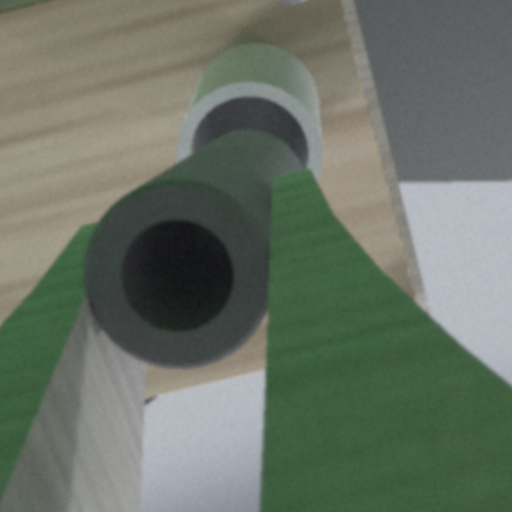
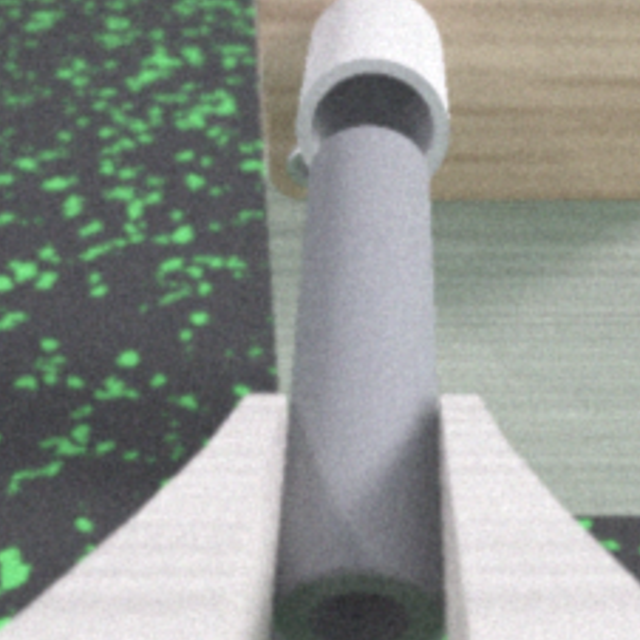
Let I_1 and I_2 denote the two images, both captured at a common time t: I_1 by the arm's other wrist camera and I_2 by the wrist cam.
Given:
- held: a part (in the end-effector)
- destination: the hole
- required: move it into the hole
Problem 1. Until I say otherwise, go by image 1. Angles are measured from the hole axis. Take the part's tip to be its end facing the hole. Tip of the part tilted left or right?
Right
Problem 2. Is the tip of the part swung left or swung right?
It's swung right.
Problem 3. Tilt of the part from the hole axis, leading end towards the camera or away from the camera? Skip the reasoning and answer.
Away
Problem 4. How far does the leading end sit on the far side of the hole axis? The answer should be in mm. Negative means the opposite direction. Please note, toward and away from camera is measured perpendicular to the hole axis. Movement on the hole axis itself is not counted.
0.2
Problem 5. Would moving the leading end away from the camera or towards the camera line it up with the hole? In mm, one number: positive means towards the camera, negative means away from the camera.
0.2
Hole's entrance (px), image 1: [249, 154]
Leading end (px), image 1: [248, 186]
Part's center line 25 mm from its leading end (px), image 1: [222, 219]
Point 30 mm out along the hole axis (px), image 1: [237, 243]
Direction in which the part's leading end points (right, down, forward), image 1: [0.06, -0.07, 1.00]
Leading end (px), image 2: [369, 177]
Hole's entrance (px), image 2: [373, 132]
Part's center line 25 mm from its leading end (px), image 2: [365, 353]
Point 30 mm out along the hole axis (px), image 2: [368, 268]
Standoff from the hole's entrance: 12.0 mm
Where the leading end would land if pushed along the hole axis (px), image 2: [370, 129]
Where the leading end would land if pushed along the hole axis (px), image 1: [252, 155]
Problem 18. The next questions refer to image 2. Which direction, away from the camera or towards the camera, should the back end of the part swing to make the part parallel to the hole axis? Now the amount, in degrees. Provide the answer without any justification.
11° towards
